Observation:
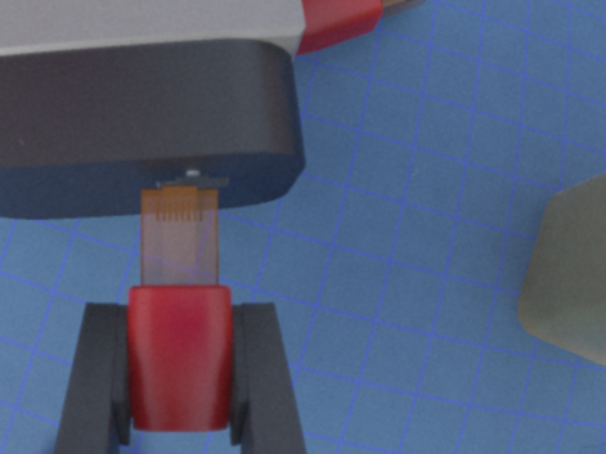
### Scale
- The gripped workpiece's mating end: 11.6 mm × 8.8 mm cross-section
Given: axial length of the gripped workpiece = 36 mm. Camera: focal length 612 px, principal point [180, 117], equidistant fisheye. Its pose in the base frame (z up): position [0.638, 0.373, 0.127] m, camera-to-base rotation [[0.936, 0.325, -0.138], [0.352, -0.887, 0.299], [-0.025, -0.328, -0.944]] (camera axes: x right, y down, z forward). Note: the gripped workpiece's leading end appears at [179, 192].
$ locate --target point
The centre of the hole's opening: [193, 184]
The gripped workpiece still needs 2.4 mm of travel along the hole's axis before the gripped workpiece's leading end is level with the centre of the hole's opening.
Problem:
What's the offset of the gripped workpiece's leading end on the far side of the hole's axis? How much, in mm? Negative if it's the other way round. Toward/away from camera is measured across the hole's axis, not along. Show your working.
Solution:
Leading end at [179, 192], hole at [193, 184]
Gap along the axis ≈ 2.4 mm
Pushed straight in, it lands at [178, 177]
Its miss has a component of 7.7 px to the near side
Scale that way ≈ 1.39 px/mm
Offset = 7.7 / 1.39 = 5.5 mm
Final answer: -5.5

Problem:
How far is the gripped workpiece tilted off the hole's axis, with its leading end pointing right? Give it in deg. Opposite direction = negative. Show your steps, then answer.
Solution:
Leading end at [179, 192]
30 mm back along its center line: [180, 384]
If it were straight, that would be at [192, 383]
The difference has a component of 11.9 px left
At about 6.63 px/mm, that's 11.9 / 6.63 = 1.8 mm
Its rear end leans asin(1.8 / 30) = 3° that way, so its leading end points right
Final answer: 3

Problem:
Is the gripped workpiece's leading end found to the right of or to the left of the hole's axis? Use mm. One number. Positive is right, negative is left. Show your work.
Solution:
Leading end at [179, 192], hole at [193, 184]
Gap along the axis ≈ 2.4 mm
Pushed straight in, it lands at [178, 177]
Its miss has a component of 14.1 px left
Scale that way ≈ 6.12 px/mm
Offset = 14.1 / 6.12 = 2.3 mm
Final answer: -2.3

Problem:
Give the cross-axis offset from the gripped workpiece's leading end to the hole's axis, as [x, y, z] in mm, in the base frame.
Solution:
[2.1, 0.9, -5.5]

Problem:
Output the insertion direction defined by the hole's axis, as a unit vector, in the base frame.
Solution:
[-0.41, 0.91, 0.00]

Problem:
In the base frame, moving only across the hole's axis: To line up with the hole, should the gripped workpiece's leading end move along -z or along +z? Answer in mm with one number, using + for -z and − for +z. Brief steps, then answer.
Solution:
Move right ≈ 2.3 mm, along [0.91, 0.41, 0.00]
Move to the far side ≈ 5.5 mm, along [0.00, 0.00, -1.00]
z: 2.3 × 0.0 + 5.5 × -1.0 = -5.5 mm
Final answer: 5.5
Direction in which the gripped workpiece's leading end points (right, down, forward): [0.00, -0.94, 0.33]
